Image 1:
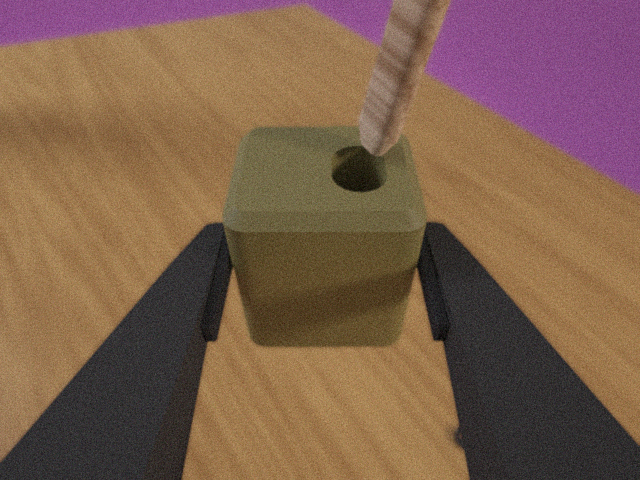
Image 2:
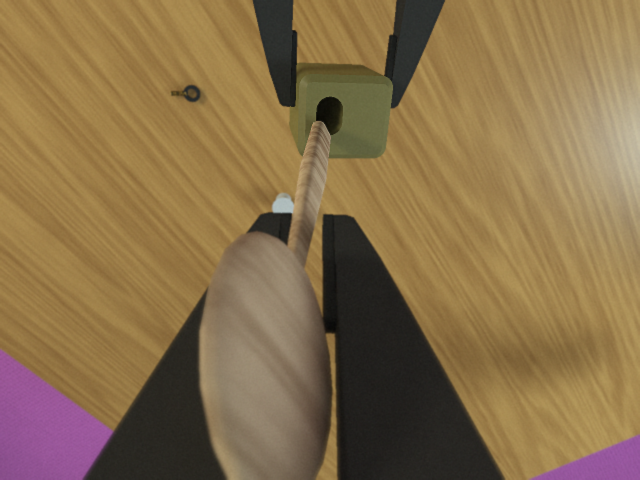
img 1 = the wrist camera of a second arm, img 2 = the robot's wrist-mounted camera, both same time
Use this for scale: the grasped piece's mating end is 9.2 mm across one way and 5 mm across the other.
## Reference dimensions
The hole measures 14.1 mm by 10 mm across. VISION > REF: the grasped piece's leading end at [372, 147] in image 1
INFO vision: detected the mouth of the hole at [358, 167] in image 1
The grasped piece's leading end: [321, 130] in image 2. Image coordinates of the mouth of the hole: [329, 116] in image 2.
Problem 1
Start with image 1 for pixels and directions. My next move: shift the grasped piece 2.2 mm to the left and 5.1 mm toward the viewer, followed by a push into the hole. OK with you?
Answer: No. Tilt the grasped piece's rear end 12° to the left, pivoting on its leading end. Turn it 31° clockwise, as seen from its rear end. Then make that move, and push it straight in.
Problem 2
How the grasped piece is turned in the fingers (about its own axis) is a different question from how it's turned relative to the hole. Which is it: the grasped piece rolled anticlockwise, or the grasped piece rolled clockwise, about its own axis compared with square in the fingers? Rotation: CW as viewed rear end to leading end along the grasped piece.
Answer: Anticlockwise
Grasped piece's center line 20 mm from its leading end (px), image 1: [407, 41]
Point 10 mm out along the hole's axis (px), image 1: [361, 118]
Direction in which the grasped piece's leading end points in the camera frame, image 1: [-0.19, 0.68, 0.71]
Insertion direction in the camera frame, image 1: [0.01, 0.70, 0.71]
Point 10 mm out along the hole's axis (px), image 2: [334, 122]
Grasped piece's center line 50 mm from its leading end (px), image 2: [313, 173]
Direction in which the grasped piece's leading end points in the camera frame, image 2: [0.05, -0.45, 0.89]
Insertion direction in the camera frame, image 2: [-0.15, -0.46, 0.87]
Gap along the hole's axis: 1.1 mm
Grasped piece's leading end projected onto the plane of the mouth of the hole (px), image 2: [321, 129]
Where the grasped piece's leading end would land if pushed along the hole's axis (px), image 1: [371, 152]
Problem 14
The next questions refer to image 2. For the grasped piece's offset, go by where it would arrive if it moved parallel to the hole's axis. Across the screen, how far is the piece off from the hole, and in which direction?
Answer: 3.0 mm to the left
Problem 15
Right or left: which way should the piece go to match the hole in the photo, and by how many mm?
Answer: Right, 3.0 mm
